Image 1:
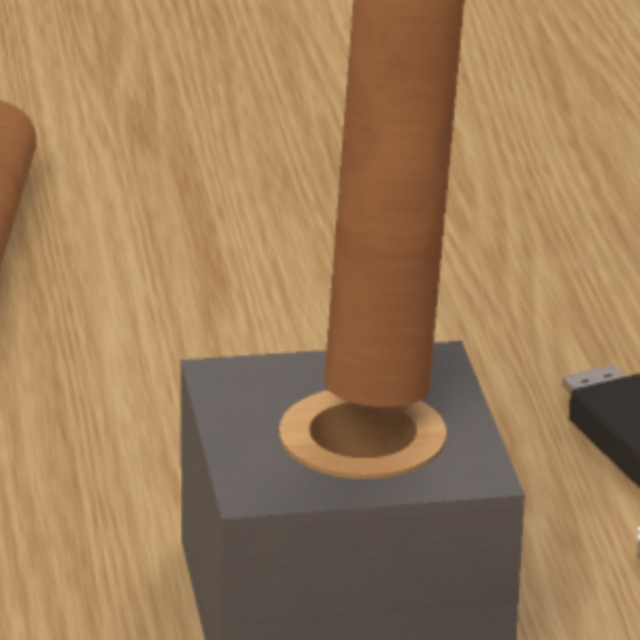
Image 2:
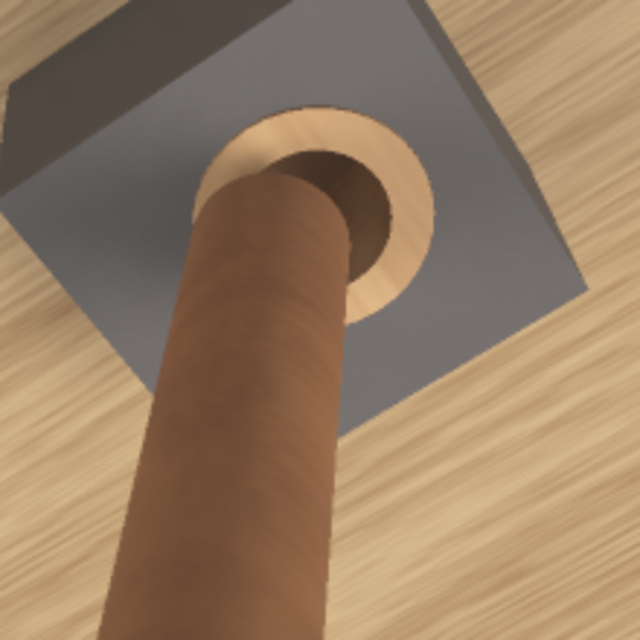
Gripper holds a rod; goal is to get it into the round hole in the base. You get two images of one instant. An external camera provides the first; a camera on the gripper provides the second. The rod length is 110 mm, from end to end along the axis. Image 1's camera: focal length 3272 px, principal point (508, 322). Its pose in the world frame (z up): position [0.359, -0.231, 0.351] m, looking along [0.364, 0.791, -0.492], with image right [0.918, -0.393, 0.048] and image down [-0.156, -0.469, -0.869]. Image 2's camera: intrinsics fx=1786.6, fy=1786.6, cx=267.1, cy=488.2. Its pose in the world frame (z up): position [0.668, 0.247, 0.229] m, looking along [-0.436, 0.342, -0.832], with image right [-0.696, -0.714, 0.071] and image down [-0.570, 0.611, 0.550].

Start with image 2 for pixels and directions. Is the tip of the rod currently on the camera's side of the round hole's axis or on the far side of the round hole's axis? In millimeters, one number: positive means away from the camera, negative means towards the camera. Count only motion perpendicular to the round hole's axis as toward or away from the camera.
-1
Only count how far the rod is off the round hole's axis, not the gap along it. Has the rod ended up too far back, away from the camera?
No
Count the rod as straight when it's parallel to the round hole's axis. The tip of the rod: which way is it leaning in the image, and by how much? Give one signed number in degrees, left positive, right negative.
-8°
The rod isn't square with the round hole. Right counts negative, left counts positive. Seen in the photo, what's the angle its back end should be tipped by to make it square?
-8°
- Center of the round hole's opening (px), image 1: (362, 429)
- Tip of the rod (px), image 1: (376, 385)
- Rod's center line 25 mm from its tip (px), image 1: (386, 273)
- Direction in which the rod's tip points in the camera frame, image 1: [-0.09, 0.92, 0.37]
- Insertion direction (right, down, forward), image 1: [-0.05, 0.87, 0.49]
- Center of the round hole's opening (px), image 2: (314, 223)
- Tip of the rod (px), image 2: (270, 246)
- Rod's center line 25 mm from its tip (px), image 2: (257, 333)
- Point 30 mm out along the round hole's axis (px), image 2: (335, 323)
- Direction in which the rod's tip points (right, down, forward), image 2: [0.07, -0.55, 0.83]
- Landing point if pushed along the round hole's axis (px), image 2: (267, 224)
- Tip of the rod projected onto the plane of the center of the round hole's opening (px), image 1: (375, 414)
